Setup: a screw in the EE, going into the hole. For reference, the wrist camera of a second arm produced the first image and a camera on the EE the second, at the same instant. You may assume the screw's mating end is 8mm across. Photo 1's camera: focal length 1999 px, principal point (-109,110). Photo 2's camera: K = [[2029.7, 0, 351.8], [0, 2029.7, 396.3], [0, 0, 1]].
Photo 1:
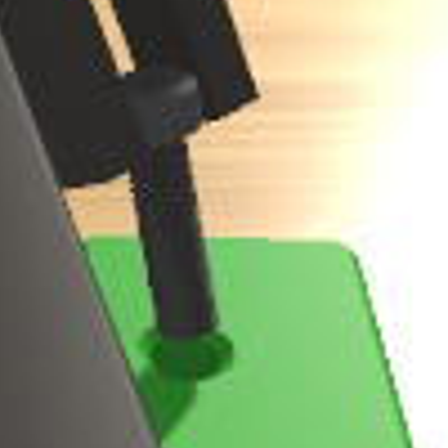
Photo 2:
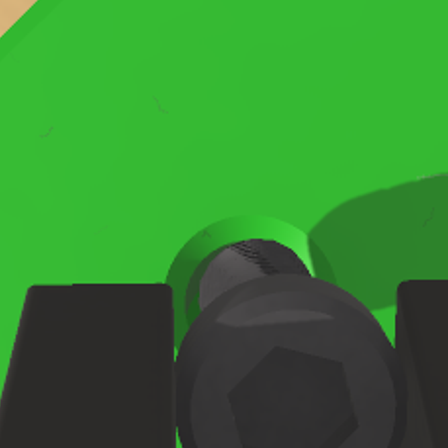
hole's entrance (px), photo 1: (186,349)
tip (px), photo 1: (188,327)
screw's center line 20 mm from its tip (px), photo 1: (161,181)
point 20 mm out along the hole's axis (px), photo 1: (200,218)
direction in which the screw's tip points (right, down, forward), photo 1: [0.21, 0.92, 0.32]
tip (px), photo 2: (256,294)
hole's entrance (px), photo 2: (251,302)
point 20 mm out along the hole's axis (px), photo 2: (262,264)
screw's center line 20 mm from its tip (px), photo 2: (276,357)
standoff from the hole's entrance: 4 mm
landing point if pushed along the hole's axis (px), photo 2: (254,300)
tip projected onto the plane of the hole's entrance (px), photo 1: (186,351)

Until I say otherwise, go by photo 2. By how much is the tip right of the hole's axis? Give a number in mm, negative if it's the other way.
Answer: 0

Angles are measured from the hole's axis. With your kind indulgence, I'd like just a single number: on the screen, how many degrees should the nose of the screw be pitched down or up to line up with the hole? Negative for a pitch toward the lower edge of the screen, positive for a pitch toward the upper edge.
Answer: -17°

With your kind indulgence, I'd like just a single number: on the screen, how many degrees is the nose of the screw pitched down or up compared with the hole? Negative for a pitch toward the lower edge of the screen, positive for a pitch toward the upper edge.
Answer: +17°
